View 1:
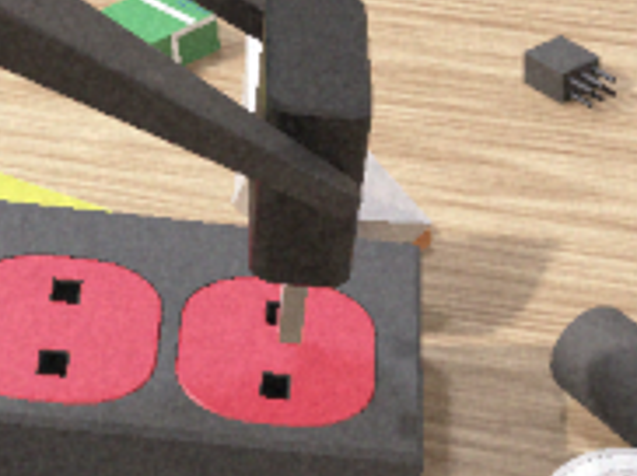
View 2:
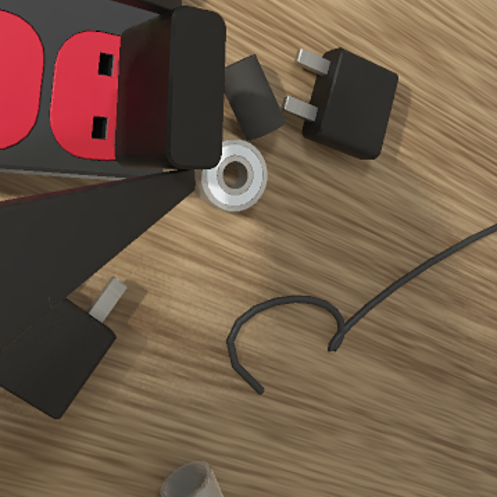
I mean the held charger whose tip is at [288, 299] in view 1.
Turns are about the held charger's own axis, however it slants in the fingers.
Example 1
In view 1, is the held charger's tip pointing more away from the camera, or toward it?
Away
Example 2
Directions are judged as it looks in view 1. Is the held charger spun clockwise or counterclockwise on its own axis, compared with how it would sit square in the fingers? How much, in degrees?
Clockwise, 8°
